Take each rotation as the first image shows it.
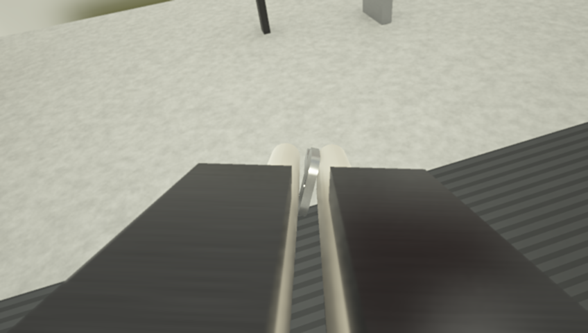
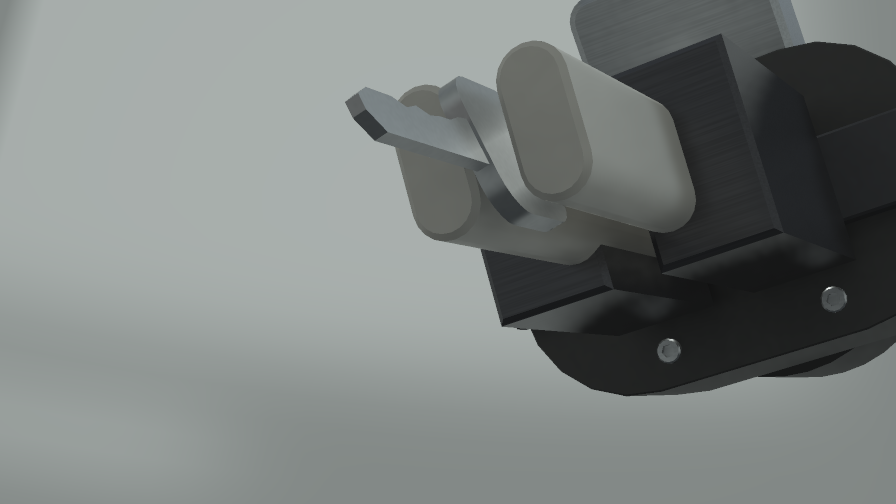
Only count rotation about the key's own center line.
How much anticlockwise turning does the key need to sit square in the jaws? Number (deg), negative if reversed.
12
